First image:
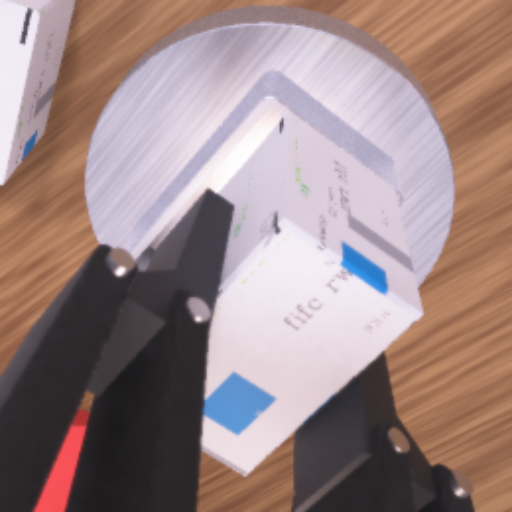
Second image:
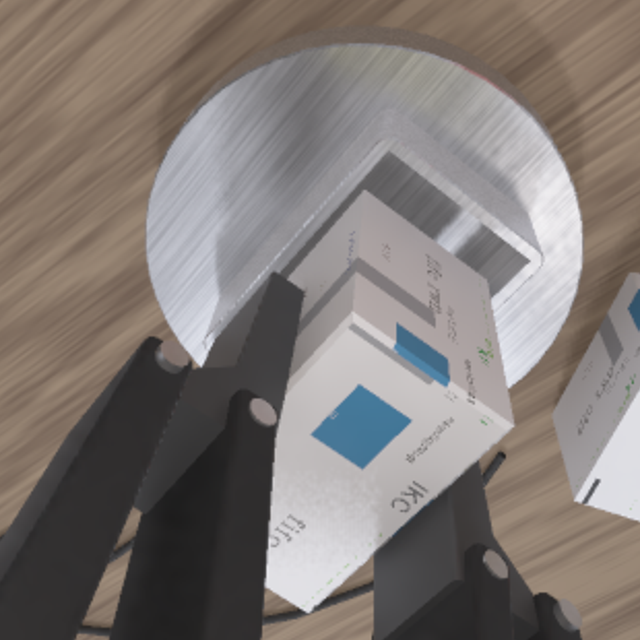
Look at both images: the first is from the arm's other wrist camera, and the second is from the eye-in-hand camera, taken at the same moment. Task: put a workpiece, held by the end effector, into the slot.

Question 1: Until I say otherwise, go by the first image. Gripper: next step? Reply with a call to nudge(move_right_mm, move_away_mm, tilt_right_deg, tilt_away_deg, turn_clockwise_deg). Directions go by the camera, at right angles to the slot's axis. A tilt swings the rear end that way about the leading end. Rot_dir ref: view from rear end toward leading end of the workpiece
nudge(-4.2, 4.5, -1, 0, 1)
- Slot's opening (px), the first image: [254, 236]
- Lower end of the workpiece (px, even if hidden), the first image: [272, 223]
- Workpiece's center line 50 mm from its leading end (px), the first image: [262, 362]
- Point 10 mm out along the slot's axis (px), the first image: [251, 258]
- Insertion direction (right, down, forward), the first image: [0.07, -0.39, 0.92]
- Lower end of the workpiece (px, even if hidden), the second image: [345, 320]
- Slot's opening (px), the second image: [367, 304]
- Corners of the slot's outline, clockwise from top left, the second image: [388, 150], [531, 260], [349, 436], [215, 345]
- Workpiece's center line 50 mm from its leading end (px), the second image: [328, 479]
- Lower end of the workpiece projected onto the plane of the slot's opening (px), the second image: [345, 320]
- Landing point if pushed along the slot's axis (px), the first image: [272, 223]
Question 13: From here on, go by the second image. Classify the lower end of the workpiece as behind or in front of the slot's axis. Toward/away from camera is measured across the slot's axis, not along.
Behind
